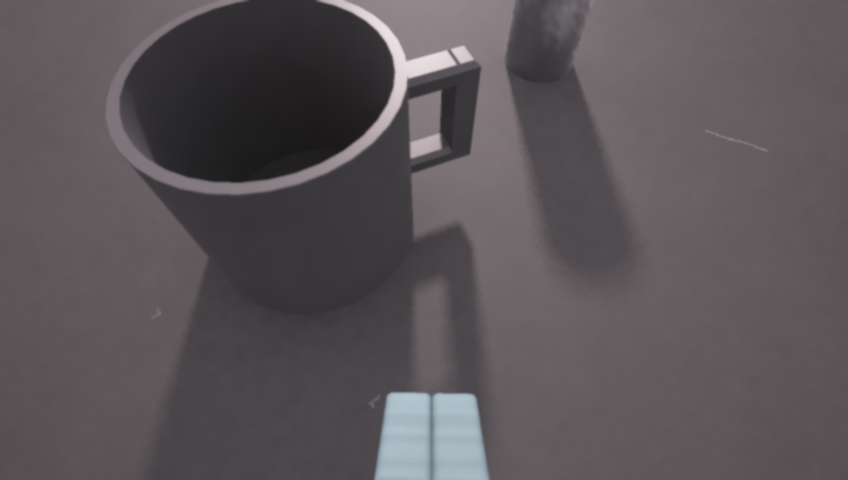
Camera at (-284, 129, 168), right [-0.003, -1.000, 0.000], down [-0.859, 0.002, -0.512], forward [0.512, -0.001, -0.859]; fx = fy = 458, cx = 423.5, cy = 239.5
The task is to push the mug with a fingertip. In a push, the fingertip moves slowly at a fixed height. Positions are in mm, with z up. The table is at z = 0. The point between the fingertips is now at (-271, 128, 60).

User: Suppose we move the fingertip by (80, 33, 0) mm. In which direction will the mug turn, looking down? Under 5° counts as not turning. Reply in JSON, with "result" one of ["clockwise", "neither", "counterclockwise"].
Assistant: {"result": "neither"}

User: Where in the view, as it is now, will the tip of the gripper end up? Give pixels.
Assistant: (320, 159)
